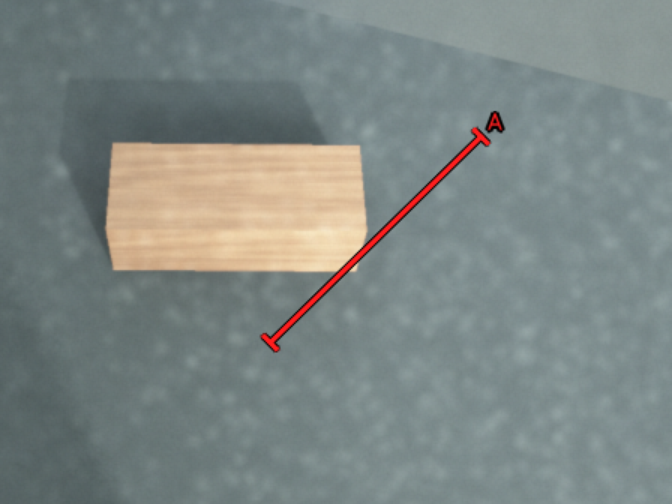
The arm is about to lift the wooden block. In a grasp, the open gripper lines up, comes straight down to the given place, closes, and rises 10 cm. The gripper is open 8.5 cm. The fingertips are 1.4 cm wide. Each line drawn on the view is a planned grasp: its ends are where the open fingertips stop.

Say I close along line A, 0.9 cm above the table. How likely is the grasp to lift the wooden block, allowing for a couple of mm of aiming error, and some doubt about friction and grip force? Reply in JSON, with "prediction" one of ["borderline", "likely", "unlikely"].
{"prediction": "unlikely"}
